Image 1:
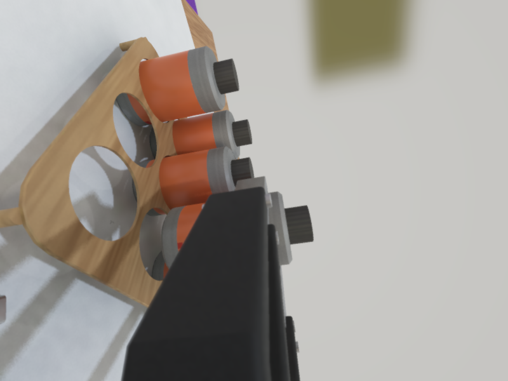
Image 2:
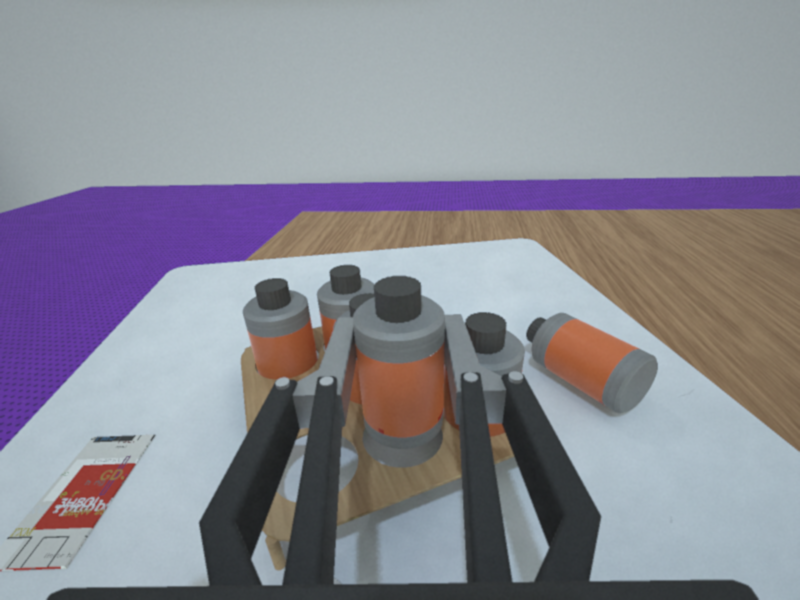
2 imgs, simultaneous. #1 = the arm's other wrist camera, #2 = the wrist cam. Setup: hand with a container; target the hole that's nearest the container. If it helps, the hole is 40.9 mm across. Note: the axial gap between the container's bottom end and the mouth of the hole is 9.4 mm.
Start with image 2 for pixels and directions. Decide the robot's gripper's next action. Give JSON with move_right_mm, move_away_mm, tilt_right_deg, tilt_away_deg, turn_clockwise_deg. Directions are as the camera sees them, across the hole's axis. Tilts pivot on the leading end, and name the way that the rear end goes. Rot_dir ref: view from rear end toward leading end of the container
{"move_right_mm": -0.8, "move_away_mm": 0.4, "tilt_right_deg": 0, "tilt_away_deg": 0, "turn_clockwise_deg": 0}
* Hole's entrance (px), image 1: (161, 242)
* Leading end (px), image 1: (176, 241)
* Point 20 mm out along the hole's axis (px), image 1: (194, 237)
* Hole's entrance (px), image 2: (402, 433)
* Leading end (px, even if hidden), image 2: (403, 420)
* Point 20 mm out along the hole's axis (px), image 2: (401, 404)
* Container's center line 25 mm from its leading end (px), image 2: (401, 381)
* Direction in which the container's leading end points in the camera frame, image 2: [0.04, 0.87, 0.49]
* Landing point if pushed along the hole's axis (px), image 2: (404, 434)
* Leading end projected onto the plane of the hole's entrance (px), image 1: (161, 244)
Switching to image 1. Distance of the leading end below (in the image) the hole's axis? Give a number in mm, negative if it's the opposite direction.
+0.8
